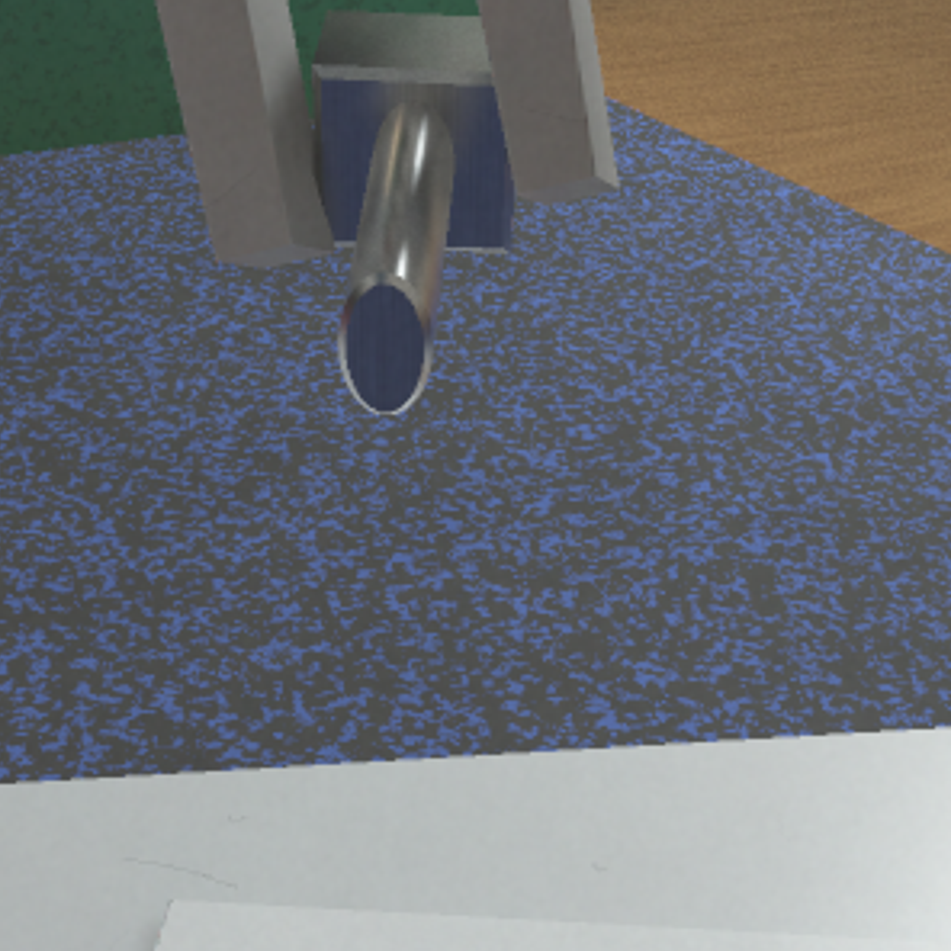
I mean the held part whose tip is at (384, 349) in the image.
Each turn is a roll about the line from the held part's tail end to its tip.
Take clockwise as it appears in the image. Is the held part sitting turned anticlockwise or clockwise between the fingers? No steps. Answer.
clockwise
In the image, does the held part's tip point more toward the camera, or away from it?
toward
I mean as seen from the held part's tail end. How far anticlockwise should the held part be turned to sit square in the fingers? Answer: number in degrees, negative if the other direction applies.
-18
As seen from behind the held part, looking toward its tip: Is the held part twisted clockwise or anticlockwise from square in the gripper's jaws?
anticlockwise
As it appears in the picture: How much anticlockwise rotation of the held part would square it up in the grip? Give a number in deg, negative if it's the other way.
18
